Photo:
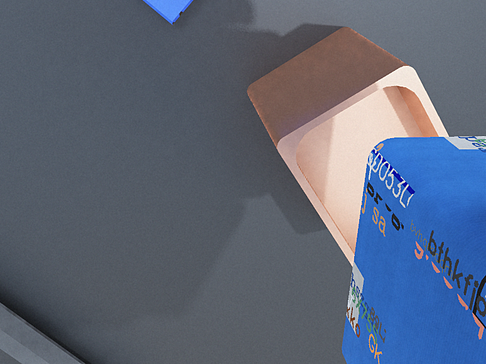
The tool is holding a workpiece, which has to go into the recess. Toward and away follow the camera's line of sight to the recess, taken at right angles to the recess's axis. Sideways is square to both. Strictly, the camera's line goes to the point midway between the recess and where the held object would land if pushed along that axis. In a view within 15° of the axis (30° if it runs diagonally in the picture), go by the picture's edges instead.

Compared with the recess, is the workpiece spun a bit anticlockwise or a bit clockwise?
clockwise

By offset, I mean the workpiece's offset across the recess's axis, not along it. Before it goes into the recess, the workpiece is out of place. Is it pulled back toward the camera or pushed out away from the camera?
Pulled back

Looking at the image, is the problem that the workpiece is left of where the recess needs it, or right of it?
It's left of it.
